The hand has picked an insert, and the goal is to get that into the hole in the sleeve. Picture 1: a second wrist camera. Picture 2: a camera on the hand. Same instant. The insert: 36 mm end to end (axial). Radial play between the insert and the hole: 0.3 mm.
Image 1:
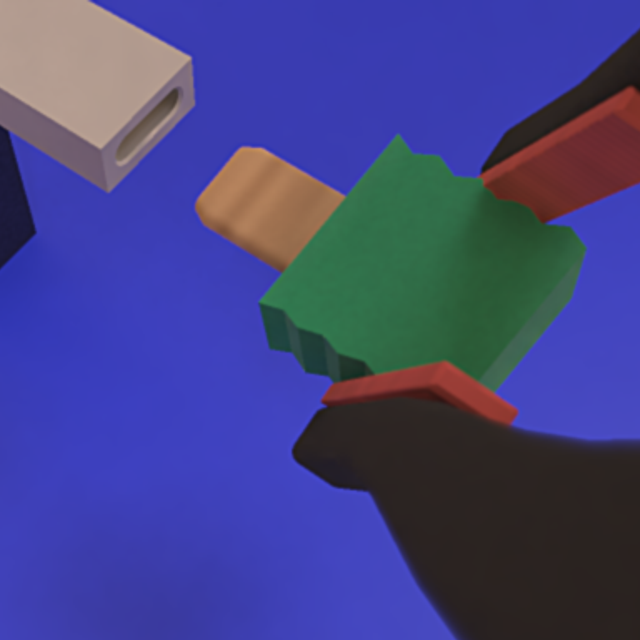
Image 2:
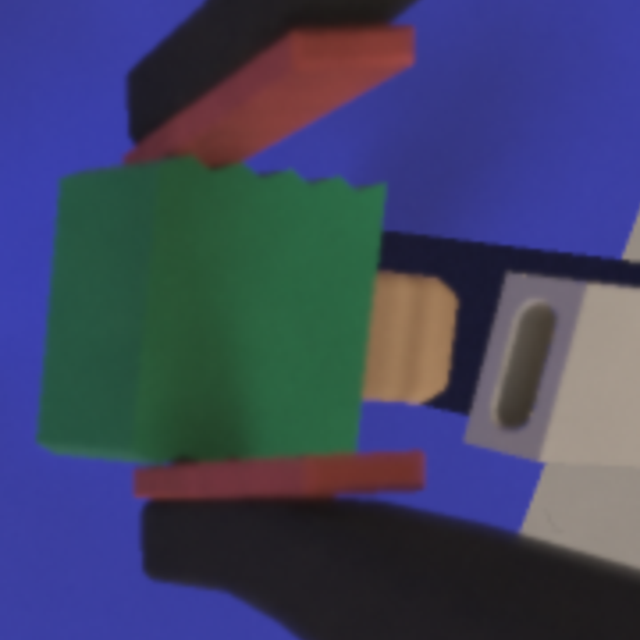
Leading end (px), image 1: [219, 179]
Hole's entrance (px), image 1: [149, 126]
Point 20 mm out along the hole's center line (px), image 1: [293, 211]
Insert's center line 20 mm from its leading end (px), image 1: [374, 271]
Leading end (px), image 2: [439, 342]
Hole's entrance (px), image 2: [523, 366]
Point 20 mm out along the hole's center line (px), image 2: [354, 351]
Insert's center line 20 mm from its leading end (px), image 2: [258, 325]
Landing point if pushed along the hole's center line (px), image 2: [532, 350]
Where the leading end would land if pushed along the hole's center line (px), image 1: [140, 131]
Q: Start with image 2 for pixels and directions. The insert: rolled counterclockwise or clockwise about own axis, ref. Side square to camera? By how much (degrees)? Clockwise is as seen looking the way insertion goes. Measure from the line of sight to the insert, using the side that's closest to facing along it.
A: 4° counterclockwise
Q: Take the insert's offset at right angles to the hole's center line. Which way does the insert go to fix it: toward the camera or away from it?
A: Away from the camera, 0.7 mm.
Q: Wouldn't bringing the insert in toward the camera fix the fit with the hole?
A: No
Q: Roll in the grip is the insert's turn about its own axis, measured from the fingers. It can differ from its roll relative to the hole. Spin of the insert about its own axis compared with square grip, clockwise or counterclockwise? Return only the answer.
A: Clockwise
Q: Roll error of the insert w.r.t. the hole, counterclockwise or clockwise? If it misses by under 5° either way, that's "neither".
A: Counterclockwise
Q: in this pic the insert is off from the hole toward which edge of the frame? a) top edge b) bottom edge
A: a
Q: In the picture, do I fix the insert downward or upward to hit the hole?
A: Fix it downward in the picture.
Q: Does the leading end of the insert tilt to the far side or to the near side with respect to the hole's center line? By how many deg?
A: 0°
